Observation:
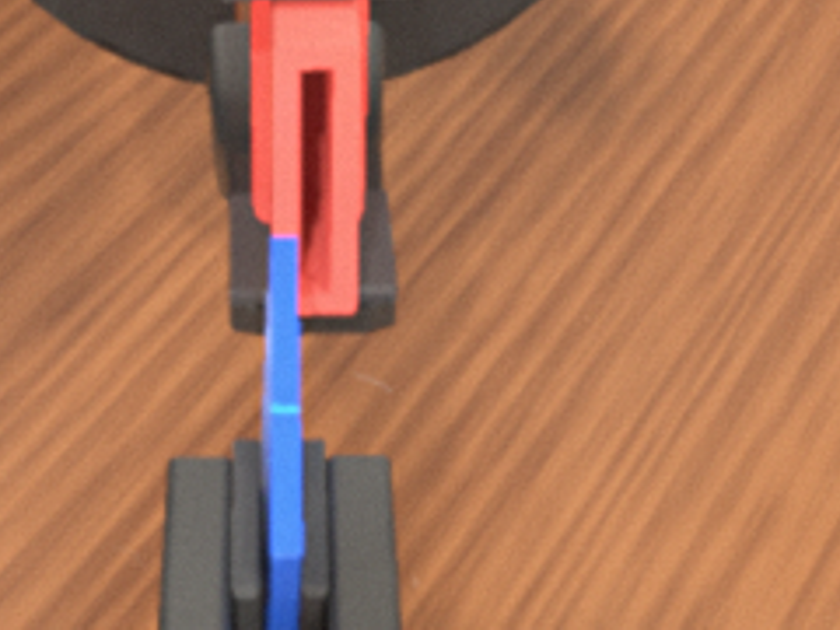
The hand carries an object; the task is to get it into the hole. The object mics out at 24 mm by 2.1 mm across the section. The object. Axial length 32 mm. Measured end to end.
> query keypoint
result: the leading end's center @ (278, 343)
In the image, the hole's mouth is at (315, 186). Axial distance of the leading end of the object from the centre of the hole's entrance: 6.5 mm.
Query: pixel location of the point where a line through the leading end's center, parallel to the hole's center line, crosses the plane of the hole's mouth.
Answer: (276, 289)

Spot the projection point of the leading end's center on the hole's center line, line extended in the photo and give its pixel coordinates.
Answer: (319, 237)

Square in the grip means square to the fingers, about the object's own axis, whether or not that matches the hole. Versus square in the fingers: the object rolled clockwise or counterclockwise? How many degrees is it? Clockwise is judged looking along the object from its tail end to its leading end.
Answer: clockwise, 3 degrees

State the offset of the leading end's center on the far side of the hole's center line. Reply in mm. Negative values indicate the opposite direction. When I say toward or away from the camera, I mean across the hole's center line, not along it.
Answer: 11

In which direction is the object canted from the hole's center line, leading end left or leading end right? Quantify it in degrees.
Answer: right, 1 degree

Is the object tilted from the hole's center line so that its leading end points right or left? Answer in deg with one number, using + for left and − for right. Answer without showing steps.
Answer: -1

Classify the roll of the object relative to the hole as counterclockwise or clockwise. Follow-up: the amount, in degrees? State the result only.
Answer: clockwise, 3 degrees

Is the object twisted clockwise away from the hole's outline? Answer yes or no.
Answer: Yes

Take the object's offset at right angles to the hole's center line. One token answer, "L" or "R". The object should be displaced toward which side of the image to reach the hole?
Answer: R

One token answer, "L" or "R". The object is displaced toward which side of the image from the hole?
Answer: L
